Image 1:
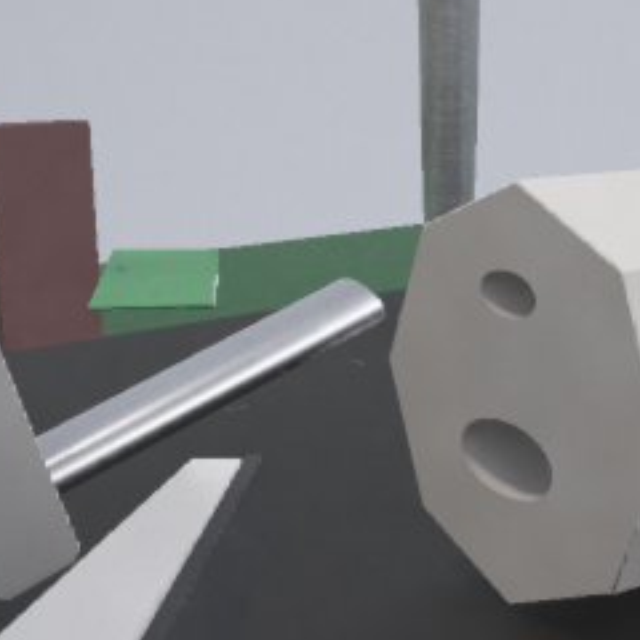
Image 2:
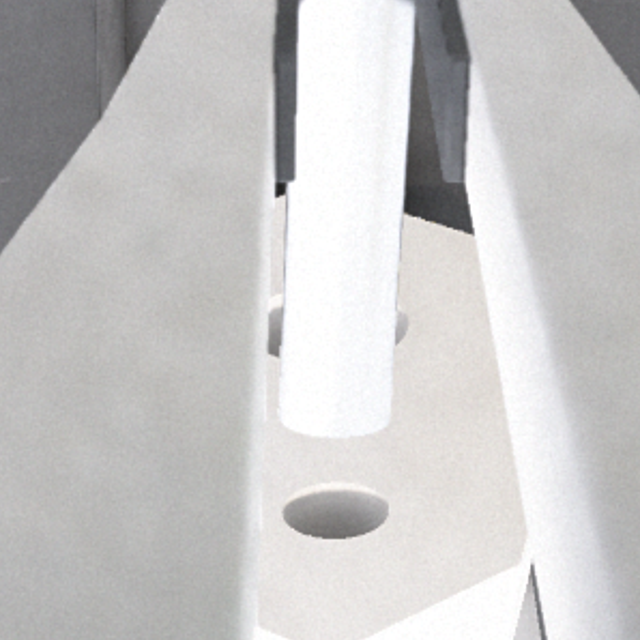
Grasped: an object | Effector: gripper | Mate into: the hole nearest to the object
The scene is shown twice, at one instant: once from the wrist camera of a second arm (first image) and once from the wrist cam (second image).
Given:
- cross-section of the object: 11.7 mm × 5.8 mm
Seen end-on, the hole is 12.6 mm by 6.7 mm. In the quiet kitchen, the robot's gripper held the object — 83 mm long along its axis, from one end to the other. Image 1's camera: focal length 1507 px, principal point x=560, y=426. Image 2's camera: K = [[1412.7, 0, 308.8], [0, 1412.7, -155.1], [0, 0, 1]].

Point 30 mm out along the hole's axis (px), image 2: x=338, y=370
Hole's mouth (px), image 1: x=507, y=294
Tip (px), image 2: x=334, y=416
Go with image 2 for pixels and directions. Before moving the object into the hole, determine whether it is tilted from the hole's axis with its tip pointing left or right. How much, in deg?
Left, 1.4 deg
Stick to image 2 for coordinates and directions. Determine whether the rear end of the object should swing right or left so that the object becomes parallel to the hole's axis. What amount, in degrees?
Left, 1.4 deg
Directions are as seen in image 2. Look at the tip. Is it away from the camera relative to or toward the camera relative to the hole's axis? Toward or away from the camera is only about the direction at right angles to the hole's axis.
Toward
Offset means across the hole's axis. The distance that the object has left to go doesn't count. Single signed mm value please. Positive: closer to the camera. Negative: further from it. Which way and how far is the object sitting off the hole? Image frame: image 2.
2
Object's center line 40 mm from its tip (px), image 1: x=84, y=446
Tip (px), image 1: x=360, y=299
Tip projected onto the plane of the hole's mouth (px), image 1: x=509, y=279
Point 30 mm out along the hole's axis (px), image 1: x=324, y=320
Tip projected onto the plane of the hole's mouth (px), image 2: x=332, y=529
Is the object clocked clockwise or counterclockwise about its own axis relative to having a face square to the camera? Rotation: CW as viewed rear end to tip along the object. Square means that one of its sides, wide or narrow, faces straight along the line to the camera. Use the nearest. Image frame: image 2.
Counterclockwise
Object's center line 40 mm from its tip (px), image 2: x=351, y=75
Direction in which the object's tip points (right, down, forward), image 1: [0.76, -0.47, 0.45]
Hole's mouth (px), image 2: x=335, y=510
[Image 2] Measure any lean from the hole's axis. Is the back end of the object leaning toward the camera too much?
No
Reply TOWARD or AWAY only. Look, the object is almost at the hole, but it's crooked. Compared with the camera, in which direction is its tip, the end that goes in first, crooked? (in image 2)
TOWARD
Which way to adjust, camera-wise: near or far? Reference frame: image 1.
Far.
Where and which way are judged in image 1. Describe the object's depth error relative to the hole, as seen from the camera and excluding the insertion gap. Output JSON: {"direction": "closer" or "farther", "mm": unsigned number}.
{"direction": "closer", "mm": 1}
